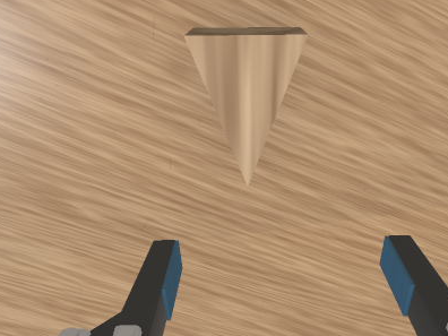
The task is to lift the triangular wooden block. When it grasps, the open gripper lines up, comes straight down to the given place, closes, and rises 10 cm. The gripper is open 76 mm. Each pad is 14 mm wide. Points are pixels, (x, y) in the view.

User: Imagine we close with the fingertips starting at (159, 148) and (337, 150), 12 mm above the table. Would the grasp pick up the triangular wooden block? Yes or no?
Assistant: Yes
